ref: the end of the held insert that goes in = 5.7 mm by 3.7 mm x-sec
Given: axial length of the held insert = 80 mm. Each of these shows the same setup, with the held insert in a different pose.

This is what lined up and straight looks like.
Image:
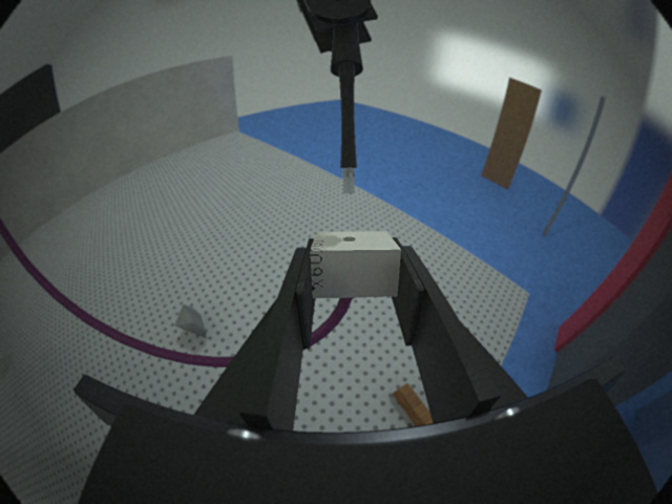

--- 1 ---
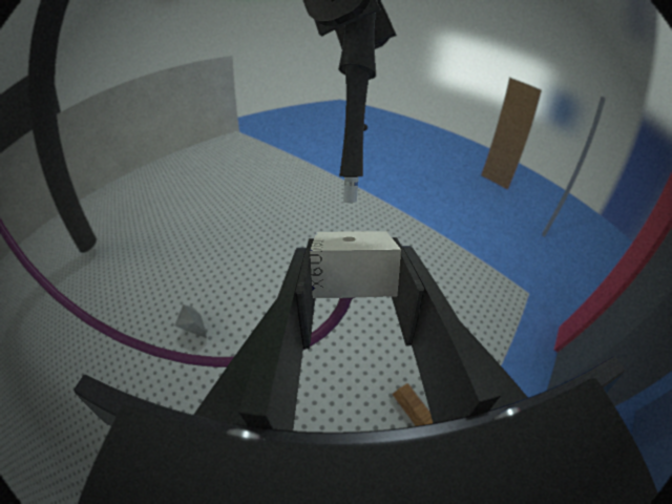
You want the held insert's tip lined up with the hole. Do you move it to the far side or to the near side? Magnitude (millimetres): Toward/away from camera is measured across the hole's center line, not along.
1.6 mm to the far side
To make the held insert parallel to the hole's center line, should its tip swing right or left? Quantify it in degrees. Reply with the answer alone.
4° right
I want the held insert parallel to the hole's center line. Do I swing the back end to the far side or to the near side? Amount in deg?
3° to the far side
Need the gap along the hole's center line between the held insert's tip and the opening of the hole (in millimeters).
13.1

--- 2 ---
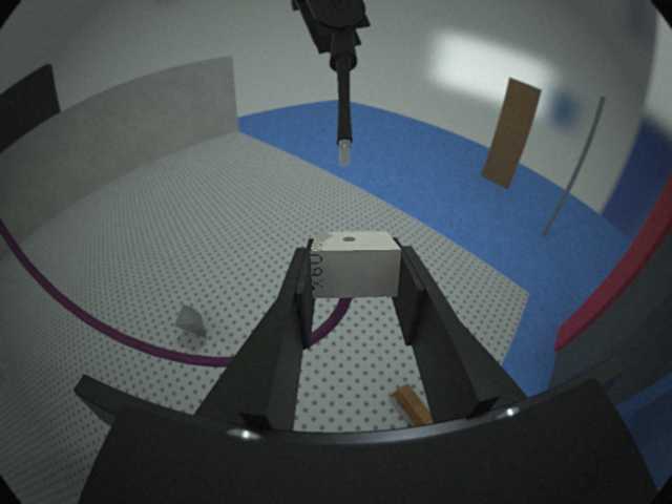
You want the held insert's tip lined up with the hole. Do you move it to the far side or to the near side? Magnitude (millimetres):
6.5 mm to the near side
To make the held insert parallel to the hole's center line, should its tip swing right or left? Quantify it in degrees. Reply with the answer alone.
0°
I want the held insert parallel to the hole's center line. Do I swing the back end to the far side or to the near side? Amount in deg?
10° to the near side
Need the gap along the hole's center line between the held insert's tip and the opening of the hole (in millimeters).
25.7

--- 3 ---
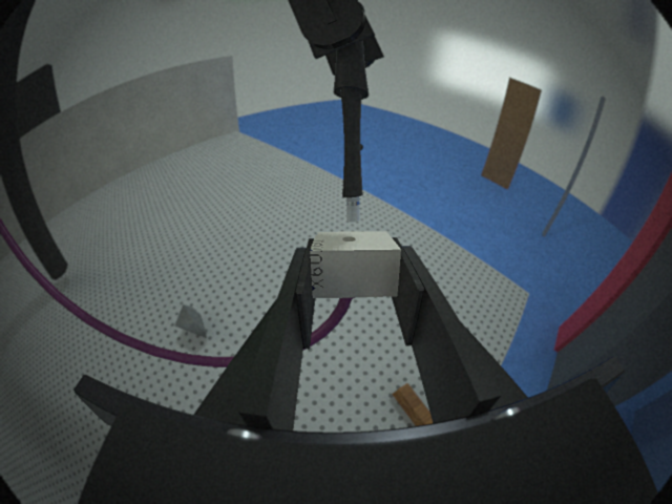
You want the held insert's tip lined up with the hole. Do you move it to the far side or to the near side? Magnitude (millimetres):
0.3 mm to the far side
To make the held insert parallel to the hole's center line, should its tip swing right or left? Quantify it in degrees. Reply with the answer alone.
0°
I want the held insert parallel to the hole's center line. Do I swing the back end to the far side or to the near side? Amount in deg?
0°
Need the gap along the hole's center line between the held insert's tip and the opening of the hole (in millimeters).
6.5

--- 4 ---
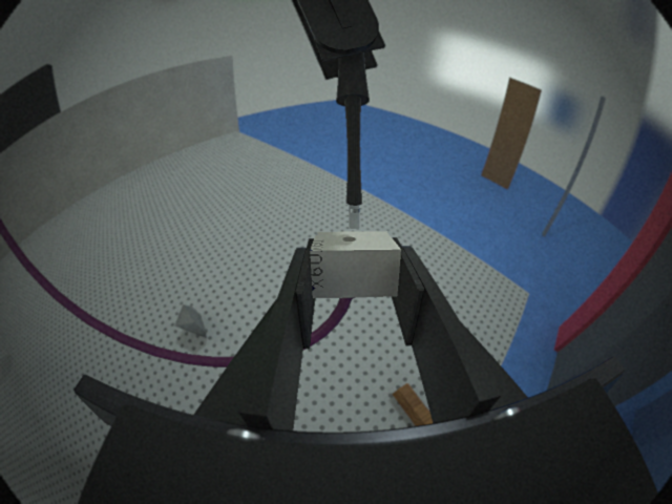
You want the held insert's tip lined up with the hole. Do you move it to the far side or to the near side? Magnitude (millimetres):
0.6 mm to the near side
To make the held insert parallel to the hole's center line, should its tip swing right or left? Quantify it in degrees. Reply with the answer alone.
0°
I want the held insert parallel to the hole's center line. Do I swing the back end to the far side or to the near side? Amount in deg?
0°
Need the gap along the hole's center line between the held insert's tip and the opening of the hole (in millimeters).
4.0

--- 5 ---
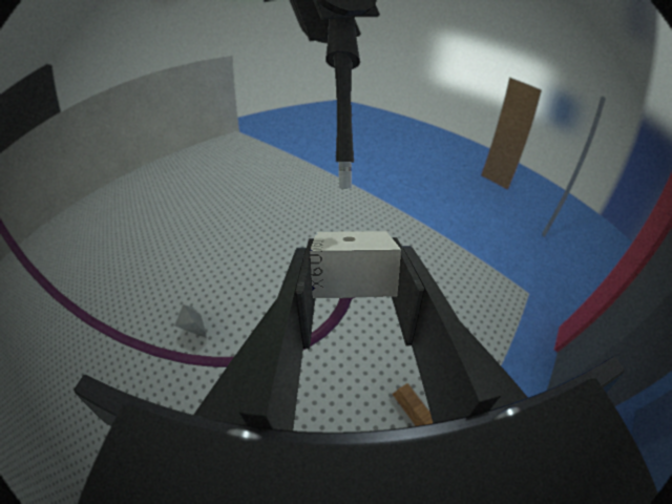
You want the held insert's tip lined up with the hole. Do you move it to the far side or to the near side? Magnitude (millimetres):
3.3 mm to the far side
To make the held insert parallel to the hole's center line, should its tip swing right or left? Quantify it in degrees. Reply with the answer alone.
0°
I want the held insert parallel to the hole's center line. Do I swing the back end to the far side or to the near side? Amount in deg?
0°
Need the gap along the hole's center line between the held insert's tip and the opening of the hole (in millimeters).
17.7

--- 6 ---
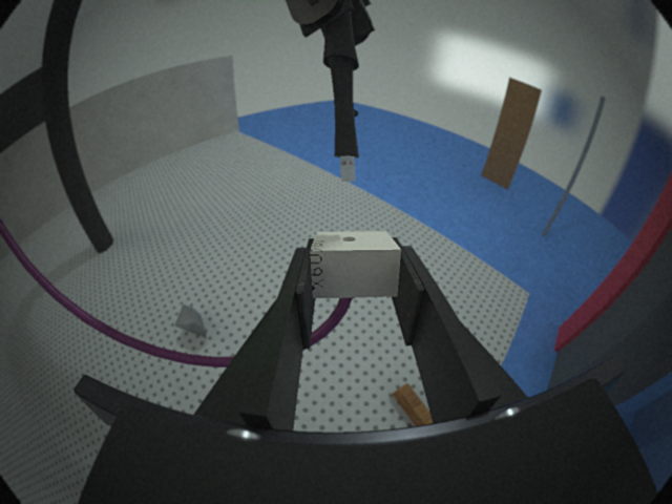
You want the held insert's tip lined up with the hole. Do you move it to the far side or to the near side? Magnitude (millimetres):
1.6 mm to the near side
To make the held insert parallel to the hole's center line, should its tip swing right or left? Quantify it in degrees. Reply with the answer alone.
2° left
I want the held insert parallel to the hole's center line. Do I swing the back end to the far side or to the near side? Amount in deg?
2° to the near side
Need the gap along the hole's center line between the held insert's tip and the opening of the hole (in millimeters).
19.7

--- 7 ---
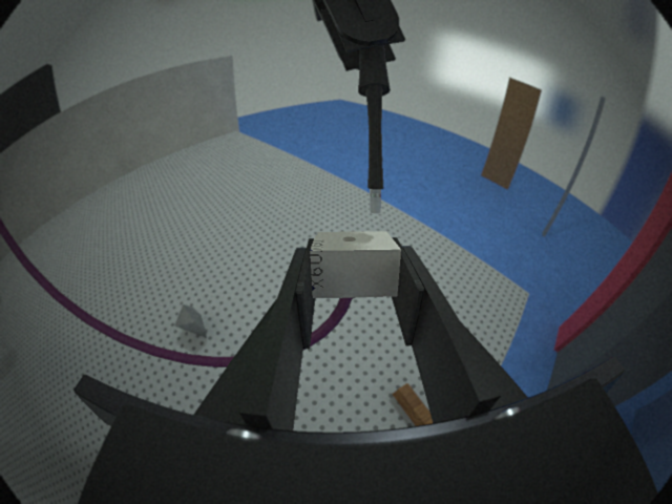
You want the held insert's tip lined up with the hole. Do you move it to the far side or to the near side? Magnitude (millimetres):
3.8 mm to the near side
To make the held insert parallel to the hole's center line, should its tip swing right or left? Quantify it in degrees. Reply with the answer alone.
0°
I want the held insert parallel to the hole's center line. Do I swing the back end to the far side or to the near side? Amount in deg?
0°
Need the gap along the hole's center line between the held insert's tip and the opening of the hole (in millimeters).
8.9
